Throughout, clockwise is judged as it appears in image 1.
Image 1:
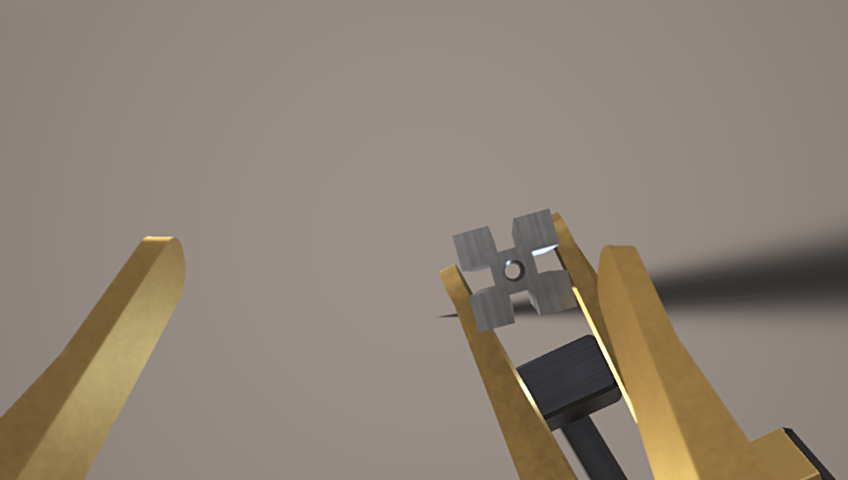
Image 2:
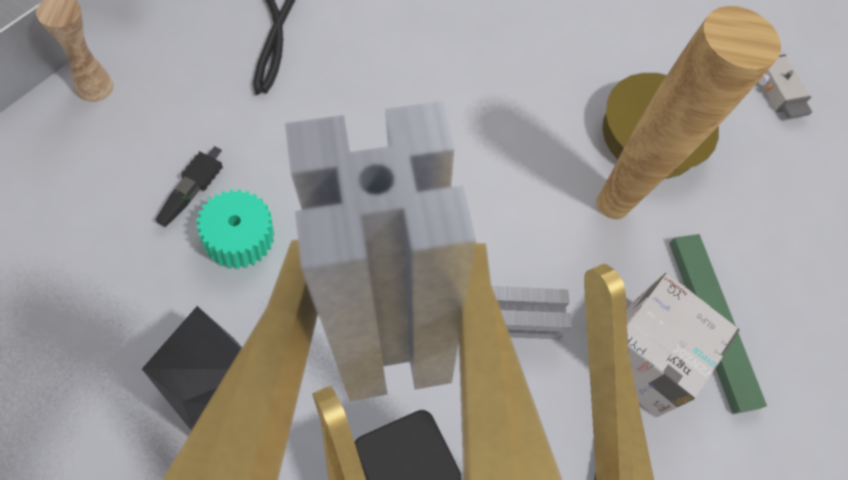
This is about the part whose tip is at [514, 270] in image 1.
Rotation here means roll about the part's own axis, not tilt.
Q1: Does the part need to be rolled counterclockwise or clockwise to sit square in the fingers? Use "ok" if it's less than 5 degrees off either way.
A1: counterclockwise
